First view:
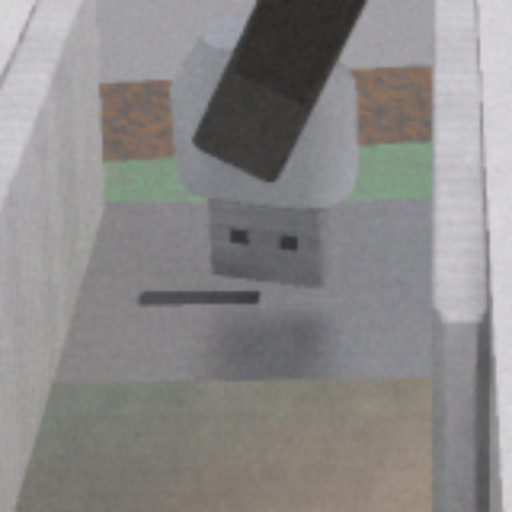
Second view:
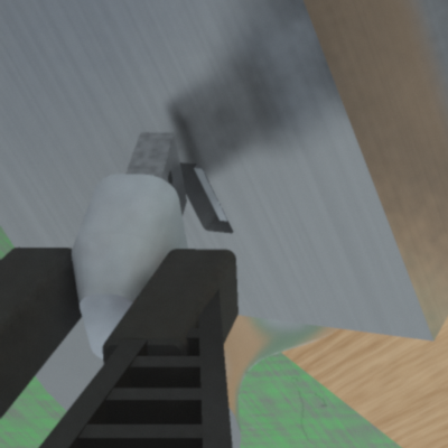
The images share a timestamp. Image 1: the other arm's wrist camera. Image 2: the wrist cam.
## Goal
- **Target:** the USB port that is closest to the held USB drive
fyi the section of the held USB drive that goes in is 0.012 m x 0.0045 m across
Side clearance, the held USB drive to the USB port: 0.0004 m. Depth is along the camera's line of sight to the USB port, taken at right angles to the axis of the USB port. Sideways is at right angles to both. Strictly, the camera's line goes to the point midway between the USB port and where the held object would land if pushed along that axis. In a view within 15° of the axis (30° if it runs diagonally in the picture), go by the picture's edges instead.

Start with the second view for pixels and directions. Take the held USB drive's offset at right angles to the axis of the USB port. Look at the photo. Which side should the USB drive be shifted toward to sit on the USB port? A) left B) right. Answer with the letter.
B
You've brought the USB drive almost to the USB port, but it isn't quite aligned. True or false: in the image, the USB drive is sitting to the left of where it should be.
True
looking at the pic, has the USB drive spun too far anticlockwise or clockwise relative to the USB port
clockwise
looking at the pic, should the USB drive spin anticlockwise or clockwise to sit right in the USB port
anticlockwise
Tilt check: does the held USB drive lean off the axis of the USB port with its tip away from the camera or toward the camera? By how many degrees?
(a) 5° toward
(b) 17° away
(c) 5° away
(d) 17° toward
b
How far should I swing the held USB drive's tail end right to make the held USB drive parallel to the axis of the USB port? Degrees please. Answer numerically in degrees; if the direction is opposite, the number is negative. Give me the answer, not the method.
-15
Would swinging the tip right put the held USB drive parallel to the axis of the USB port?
Yes
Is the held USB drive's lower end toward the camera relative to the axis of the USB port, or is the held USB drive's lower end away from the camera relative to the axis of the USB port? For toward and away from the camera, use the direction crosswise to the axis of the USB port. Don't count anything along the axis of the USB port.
Toward
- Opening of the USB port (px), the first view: (199, 297)
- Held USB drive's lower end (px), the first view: (272, 270)
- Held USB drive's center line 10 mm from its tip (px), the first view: (268, 193)
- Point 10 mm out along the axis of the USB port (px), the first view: (197, 205)
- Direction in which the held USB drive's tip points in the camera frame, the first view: [0.01, 0.84, 0.55]
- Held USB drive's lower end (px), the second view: (164, 167)
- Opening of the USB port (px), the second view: (202, 198)
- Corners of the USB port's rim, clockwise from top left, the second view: (169, 161), (200, 164), (234, 233), (204, 230)
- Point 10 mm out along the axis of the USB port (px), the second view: (162, 247)
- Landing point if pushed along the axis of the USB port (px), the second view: (174, 154)
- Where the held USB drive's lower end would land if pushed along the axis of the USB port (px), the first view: (272, 294)
